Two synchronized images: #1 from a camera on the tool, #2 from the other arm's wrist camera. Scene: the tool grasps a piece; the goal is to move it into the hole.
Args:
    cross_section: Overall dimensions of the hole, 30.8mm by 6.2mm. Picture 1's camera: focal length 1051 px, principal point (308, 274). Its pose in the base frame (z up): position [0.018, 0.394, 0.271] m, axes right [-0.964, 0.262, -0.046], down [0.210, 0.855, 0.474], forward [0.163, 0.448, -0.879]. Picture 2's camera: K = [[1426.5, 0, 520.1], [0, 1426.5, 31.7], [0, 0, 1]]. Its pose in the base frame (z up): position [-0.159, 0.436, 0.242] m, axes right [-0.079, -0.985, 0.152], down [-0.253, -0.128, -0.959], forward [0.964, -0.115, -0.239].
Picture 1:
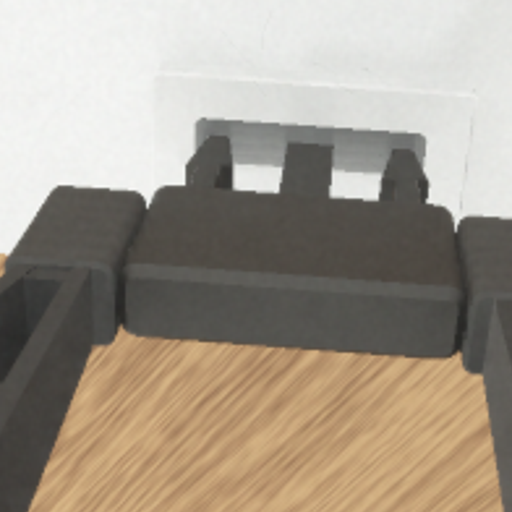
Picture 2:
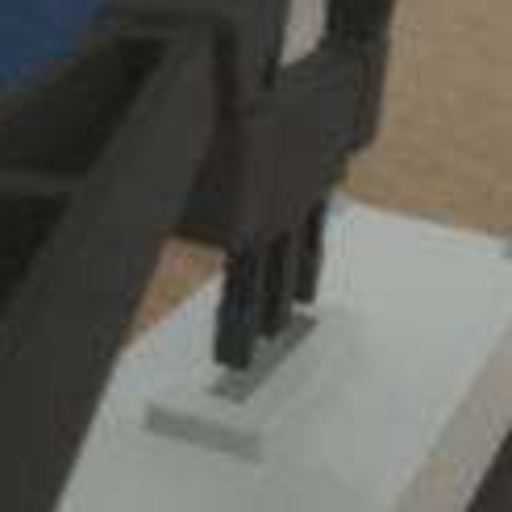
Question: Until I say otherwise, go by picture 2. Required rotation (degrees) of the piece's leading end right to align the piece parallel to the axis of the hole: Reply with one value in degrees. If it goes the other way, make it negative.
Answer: 0

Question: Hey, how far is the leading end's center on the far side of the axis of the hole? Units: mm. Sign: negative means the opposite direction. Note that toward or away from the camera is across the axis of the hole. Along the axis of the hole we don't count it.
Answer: -0.1

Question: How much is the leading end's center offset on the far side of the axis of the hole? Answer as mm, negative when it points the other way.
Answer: -0.1
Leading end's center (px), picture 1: (309, 161)
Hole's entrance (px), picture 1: (309, 147)
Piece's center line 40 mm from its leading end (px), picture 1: (290, 316)
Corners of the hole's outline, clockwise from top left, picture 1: (194, 117), (427, 134), (422, 177), (194, 160)
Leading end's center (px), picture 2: (266, 329)
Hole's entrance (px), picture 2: (266, 353)
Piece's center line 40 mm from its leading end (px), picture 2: (299, 73)
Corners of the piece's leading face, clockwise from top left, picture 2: (210, 363), (286, 292), (317, 300), (245, 372)
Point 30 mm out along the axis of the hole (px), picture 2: (289, 165)
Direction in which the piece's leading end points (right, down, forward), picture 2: [-0.16, 0.96, 0.24]
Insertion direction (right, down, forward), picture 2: [-0.15, 0.96, 0.24]
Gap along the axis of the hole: 3.9 mm
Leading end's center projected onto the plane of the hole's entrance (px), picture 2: (263, 353)
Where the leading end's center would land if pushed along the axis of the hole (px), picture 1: (311, 150)
